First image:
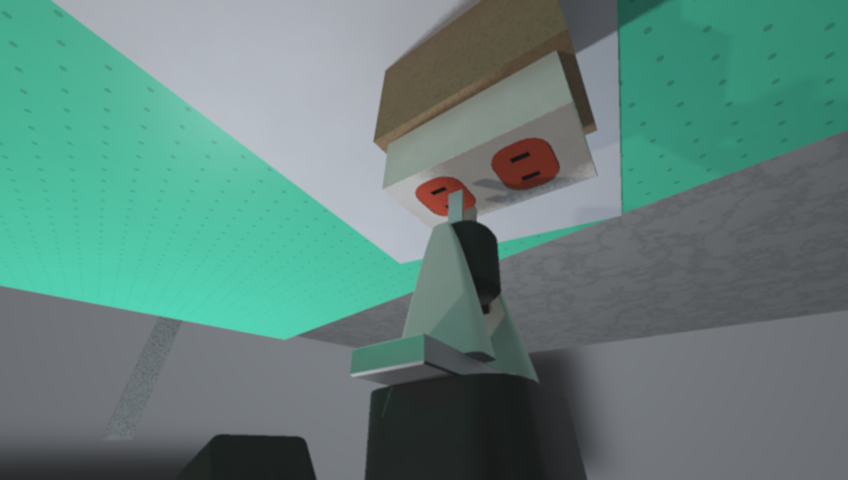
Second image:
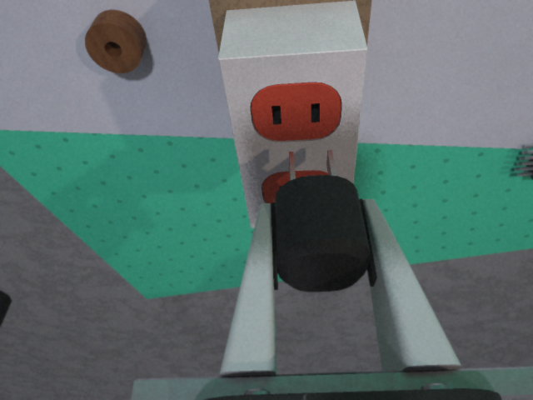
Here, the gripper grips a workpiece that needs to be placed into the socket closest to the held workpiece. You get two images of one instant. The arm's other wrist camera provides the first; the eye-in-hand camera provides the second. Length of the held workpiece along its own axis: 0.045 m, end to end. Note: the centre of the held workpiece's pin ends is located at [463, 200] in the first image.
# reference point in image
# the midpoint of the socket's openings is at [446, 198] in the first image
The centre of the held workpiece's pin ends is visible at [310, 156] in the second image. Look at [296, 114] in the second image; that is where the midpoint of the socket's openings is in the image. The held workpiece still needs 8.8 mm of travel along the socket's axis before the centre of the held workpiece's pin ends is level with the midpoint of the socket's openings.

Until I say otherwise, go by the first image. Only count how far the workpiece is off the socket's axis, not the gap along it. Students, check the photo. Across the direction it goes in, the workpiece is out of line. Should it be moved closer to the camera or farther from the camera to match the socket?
Farther
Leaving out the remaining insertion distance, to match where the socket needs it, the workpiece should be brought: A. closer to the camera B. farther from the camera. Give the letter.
B
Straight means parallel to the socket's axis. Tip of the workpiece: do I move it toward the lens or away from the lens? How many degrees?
Toward the lens, 2°
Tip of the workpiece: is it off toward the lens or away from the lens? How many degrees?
Away from the lens, 2°
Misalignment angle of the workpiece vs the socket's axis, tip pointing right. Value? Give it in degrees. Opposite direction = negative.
1
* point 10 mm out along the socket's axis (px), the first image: [446, 215]
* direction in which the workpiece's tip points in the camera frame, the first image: [0.06, -0.85, 0.53]
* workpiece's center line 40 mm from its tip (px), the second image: [322, 258]
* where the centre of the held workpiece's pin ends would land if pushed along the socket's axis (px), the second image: [308, 139]
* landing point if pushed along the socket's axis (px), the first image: [462, 185]
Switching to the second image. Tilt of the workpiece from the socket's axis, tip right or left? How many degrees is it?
left, 2°
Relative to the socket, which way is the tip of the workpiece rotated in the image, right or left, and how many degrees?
Left, 2 degrees
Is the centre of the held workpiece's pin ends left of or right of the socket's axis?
right
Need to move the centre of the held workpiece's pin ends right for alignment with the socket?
no
